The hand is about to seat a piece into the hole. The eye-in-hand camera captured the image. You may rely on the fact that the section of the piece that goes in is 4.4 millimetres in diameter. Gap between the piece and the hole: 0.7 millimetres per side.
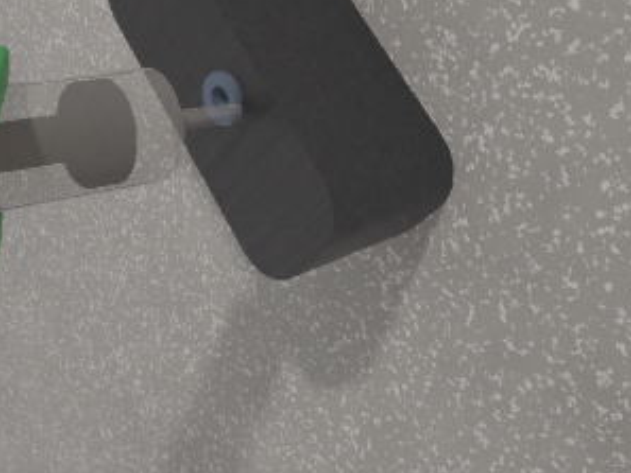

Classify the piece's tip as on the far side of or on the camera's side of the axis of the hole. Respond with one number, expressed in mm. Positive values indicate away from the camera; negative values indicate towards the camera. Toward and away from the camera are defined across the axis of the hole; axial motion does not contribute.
-6
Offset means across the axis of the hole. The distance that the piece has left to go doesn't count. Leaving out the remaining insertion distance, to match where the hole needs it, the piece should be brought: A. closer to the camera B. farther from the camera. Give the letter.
B
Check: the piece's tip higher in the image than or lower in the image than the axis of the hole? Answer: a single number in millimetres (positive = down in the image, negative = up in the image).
4
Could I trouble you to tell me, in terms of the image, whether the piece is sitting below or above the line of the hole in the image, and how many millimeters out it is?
Below, 4 mm
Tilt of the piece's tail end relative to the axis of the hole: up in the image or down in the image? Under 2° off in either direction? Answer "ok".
up
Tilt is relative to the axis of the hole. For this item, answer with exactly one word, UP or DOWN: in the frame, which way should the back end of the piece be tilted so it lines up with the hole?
DOWN
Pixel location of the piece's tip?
(237, 112)
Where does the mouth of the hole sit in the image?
(219, 99)
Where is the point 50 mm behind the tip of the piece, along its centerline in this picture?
(18, 144)
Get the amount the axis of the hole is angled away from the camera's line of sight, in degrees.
53°
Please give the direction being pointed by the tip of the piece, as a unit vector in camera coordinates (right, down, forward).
[0.85, -0.11, 0.51]
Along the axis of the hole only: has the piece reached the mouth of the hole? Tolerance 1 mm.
yes
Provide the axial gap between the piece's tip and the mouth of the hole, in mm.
1 mm
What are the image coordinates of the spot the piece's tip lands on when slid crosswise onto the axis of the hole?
(217, 99)
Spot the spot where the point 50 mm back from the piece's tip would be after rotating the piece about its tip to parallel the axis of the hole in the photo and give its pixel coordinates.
(24, 171)
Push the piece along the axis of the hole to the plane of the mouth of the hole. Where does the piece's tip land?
(239, 111)
